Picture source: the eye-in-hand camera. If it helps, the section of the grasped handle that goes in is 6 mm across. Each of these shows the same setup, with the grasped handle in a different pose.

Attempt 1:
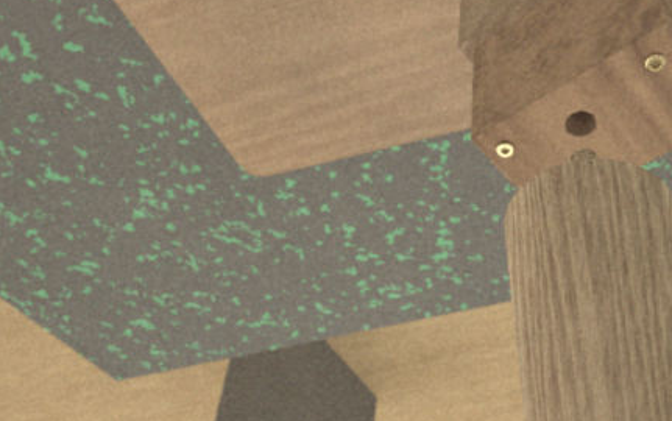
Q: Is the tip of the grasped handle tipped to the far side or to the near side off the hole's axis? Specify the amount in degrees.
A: 0 degrees
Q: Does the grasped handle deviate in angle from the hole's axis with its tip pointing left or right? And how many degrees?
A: 0 degrees
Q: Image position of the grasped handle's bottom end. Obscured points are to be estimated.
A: (584, 158)

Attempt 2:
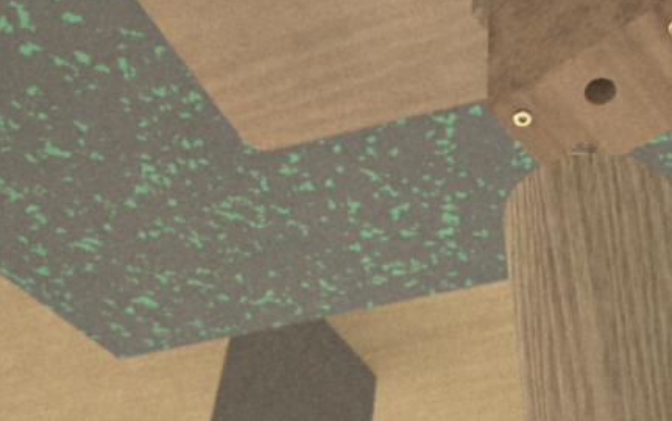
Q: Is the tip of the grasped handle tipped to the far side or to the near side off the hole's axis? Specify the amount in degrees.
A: 0 degrees
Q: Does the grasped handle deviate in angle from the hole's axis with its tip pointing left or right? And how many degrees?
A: 0 degrees
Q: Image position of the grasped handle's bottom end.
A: (583, 150)

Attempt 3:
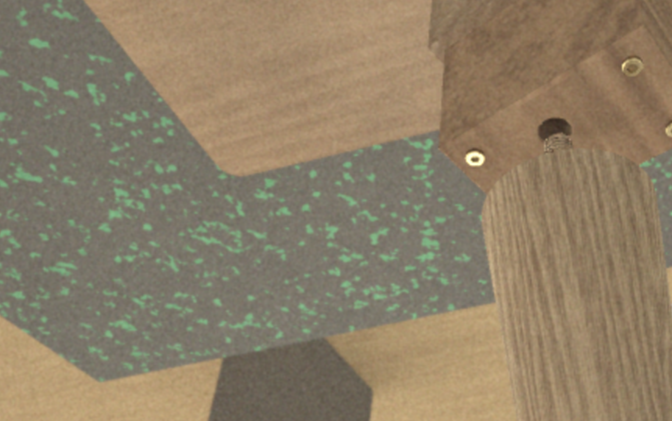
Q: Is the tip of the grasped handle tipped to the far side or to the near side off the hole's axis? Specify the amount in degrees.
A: near side, 3 degrees
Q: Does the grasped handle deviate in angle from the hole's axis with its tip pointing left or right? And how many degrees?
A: left, 4 degrees
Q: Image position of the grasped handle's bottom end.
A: (557, 143)

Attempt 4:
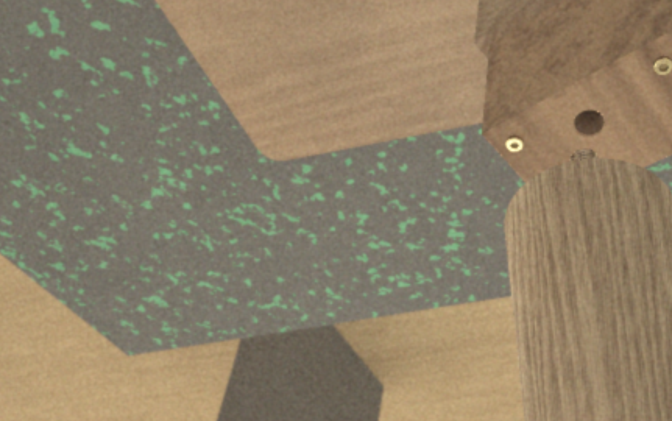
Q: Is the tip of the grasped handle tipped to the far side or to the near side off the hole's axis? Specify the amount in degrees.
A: 0 degrees
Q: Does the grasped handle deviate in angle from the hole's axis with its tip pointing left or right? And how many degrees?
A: left, 3 degrees
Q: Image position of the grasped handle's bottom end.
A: (584, 158)

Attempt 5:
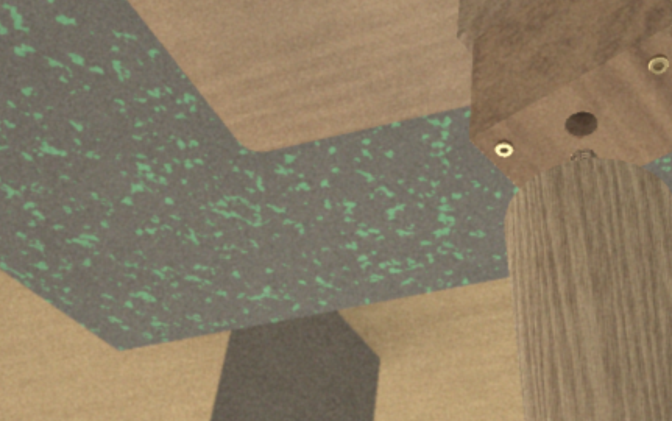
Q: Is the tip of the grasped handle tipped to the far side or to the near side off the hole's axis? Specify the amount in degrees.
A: far side, 3 degrees
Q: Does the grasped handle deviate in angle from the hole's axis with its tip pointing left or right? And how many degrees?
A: left, 1 degree
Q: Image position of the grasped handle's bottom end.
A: (584, 158)

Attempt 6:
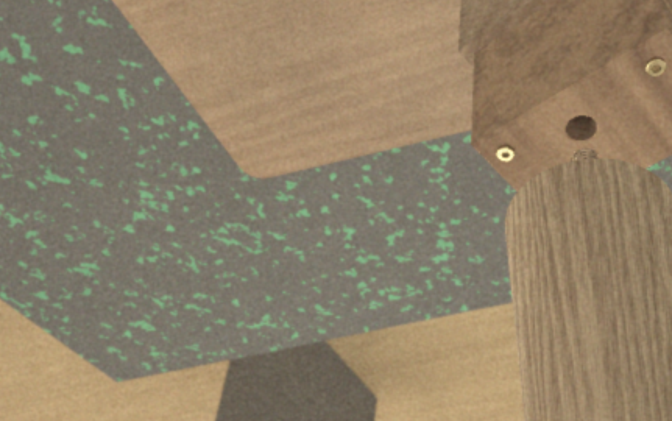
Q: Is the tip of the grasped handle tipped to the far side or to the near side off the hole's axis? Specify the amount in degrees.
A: 0 degrees
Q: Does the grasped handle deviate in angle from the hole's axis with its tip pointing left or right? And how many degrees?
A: 0 degrees
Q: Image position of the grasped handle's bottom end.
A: (584, 158)

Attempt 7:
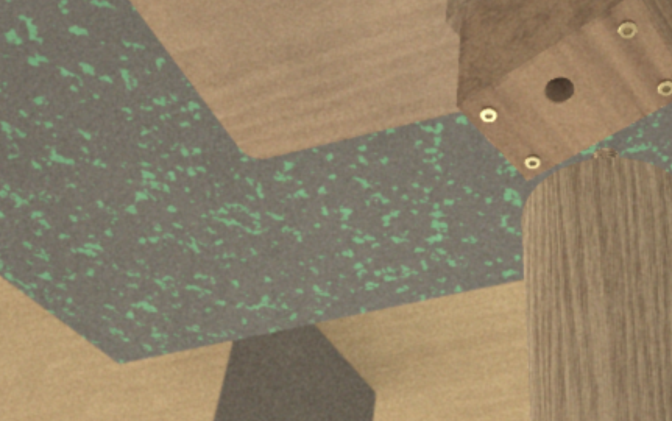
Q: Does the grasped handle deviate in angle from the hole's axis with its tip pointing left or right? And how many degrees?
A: right, 3 degrees
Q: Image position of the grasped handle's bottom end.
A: (605, 157)
